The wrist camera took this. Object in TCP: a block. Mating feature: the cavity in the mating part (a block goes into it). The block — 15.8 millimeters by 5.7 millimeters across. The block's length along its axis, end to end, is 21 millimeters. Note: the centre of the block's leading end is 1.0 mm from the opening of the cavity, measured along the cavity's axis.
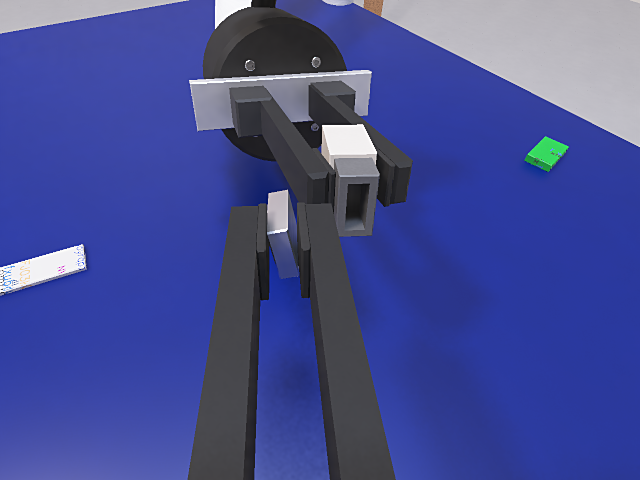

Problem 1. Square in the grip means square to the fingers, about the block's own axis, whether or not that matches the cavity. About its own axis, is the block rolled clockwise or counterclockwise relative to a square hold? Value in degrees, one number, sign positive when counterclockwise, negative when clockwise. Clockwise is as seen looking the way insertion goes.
11.3
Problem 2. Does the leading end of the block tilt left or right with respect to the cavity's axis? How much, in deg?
right, 1.1 degrees
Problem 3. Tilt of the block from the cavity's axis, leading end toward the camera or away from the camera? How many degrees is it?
away, 0.8 degrees
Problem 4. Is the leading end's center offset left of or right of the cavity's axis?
left
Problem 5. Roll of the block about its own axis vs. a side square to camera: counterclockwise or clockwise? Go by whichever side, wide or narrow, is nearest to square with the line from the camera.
counterclockwise
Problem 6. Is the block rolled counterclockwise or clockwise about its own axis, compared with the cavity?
counterclockwise
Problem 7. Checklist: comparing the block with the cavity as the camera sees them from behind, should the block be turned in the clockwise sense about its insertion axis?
Yes
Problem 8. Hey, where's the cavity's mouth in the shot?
(356, 207)
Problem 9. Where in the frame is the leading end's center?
(284, 213)
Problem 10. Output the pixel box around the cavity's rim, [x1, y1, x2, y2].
[344, 183, 369, 230]
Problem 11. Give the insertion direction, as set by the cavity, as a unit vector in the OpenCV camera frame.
[-0.08, -0.57, 0.82]
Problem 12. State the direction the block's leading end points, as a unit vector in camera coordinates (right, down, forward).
[-0.06, -0.57, 0.82]
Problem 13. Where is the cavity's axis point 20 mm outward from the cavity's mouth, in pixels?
(369, 247)
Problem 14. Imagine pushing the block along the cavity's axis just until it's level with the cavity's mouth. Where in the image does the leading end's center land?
(284, 211)
